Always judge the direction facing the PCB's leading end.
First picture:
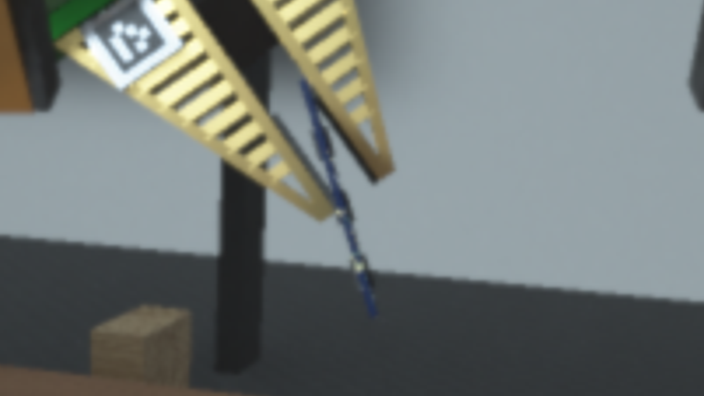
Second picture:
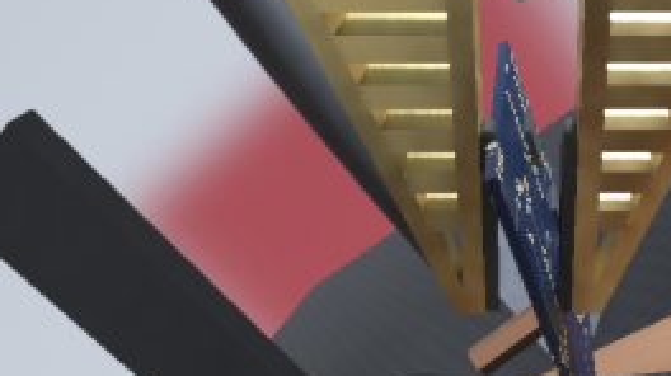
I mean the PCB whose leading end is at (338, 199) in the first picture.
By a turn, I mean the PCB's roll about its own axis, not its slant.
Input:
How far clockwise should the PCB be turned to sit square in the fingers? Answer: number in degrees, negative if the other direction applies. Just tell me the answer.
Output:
-18
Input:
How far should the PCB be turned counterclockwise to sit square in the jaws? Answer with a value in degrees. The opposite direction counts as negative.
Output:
18
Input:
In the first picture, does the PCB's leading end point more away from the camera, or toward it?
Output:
Toward
